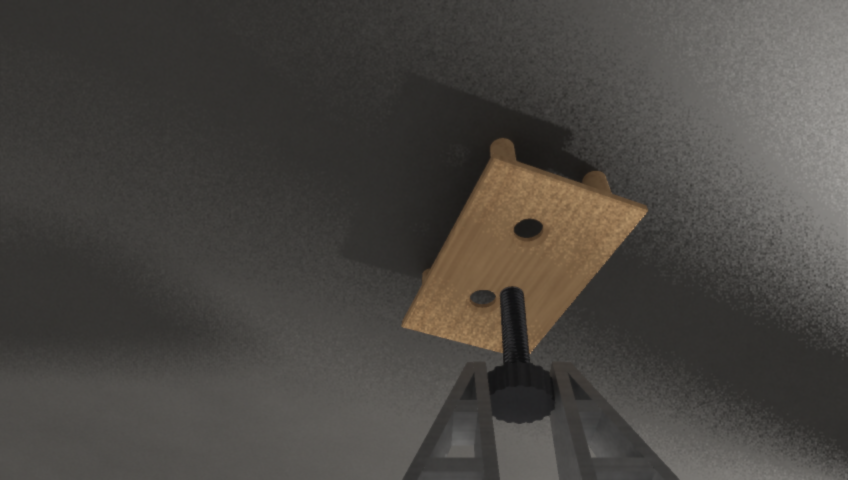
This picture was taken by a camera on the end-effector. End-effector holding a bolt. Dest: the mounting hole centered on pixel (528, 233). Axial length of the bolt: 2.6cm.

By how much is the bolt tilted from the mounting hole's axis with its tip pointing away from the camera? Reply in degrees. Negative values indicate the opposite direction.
0

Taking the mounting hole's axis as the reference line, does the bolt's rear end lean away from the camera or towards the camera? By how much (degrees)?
0°

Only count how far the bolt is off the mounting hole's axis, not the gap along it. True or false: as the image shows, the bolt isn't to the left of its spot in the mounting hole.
False

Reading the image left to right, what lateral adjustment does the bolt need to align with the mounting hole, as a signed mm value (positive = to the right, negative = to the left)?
+5.1 mm

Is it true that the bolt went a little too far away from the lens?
Yes

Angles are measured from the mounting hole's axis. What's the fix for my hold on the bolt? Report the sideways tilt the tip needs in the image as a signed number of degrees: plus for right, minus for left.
-2°

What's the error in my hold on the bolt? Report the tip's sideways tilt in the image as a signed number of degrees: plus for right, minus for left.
2°
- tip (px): (511, 293)
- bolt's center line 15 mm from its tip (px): (516, 353)
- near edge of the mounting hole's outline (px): (527, 221)
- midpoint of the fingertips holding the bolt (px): (516, 375)
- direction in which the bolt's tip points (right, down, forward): [0.06, -0.67, 0.74]
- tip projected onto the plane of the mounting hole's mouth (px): (508, 268)
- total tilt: 2°
